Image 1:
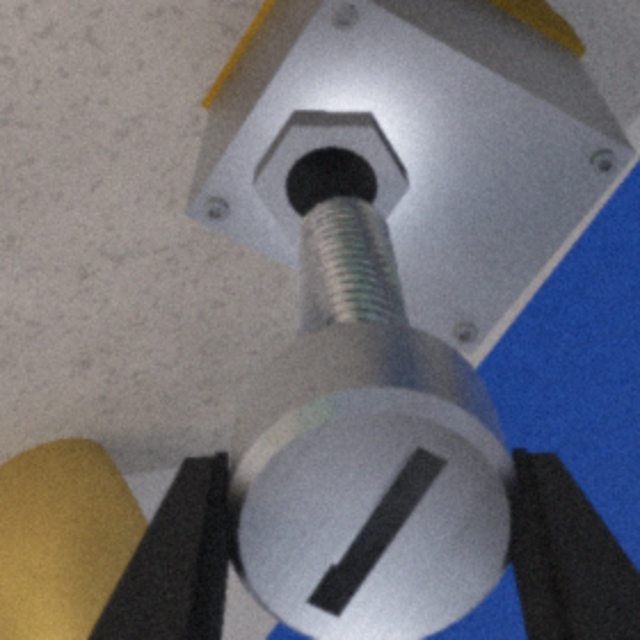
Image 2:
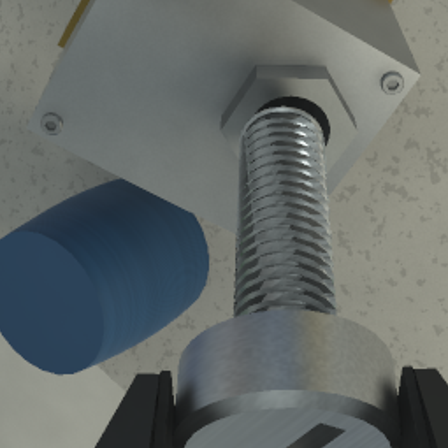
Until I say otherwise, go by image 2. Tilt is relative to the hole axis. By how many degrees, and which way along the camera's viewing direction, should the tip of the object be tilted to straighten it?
9° away from the camera
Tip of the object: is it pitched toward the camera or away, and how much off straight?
Toward, 9°
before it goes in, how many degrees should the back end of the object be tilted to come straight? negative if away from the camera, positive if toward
+9°
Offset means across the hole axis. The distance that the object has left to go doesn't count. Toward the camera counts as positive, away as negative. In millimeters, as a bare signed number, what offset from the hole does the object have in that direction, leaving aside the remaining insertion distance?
5
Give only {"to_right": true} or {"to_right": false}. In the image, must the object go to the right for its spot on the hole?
{"to_right": true}
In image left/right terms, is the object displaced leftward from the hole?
Yes
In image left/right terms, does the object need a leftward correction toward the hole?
No
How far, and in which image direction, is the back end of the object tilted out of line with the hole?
2° to the left
